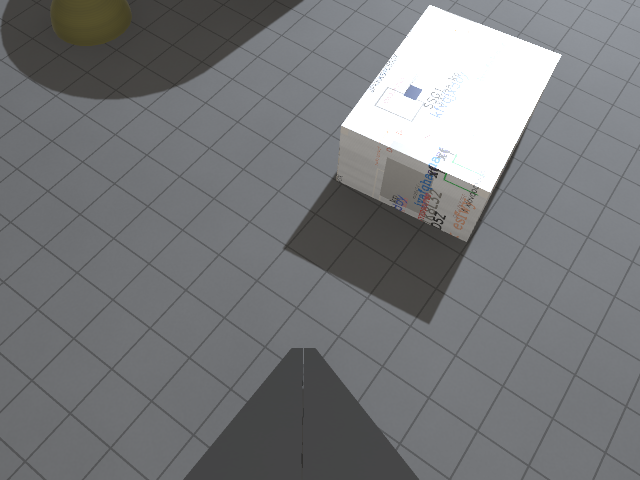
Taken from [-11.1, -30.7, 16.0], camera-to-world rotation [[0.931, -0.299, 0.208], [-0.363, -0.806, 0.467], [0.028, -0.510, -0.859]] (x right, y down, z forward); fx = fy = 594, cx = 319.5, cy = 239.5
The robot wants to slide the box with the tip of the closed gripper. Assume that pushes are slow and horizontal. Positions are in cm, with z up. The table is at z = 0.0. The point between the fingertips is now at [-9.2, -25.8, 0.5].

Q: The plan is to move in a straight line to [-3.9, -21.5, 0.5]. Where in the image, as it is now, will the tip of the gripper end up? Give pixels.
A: [412, 187]

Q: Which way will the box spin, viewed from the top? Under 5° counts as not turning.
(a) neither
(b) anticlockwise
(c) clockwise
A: a
